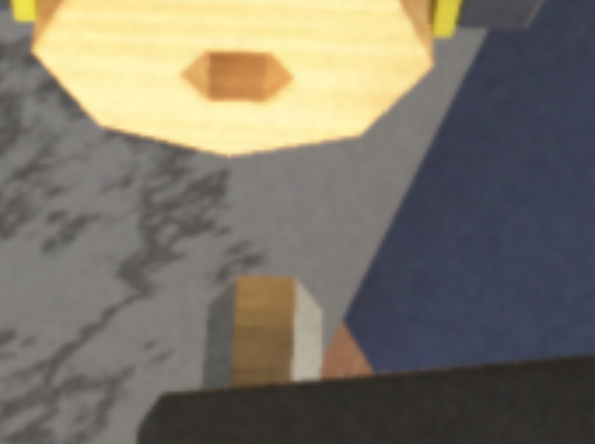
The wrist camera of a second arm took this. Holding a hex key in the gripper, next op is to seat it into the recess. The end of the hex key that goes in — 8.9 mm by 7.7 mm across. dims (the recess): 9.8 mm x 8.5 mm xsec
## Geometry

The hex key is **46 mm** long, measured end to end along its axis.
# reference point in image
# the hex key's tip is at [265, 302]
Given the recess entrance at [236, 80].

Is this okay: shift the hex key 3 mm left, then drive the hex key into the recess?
No. Swing the hex key's rear end 15° away from the camera, pivoting on its leading end. Then make that move, and push it straight in.
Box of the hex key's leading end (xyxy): [219, 275, 311, 329]
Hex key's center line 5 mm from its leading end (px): [262, 354]
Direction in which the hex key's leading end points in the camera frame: [0.06, -0.75, 0.66]
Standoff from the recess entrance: 20 mm
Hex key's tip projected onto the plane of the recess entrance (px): [271, 79]
